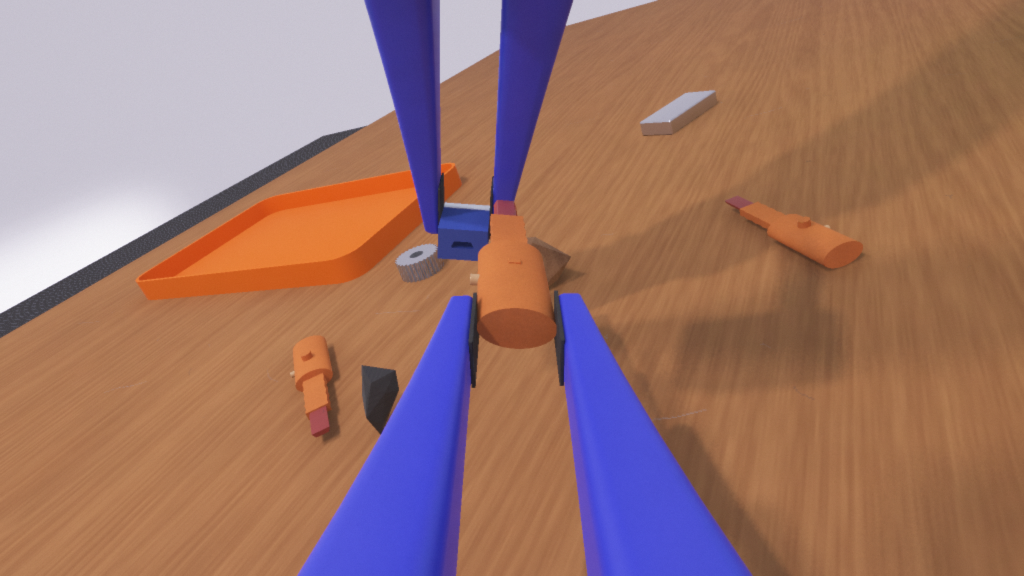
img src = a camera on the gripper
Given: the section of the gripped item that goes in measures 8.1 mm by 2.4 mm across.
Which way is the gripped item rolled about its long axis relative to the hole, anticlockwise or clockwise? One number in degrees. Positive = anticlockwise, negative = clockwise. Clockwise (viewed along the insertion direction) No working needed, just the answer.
-2

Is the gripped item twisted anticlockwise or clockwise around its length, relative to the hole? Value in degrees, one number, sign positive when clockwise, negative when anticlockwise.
2

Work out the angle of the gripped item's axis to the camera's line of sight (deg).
19

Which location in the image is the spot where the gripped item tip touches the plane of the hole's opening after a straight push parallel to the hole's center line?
(505, 201)

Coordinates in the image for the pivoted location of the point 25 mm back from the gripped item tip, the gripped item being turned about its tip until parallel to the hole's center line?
(502, 234)

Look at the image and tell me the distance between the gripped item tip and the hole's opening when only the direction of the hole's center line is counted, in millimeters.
2

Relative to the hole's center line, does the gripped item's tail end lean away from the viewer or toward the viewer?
toward

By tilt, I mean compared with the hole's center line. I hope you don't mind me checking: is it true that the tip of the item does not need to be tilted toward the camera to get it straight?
No

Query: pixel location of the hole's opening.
(462, 245)

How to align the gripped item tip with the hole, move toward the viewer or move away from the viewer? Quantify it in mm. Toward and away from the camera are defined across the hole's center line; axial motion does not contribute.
21 mm away

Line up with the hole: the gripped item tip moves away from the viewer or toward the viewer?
away
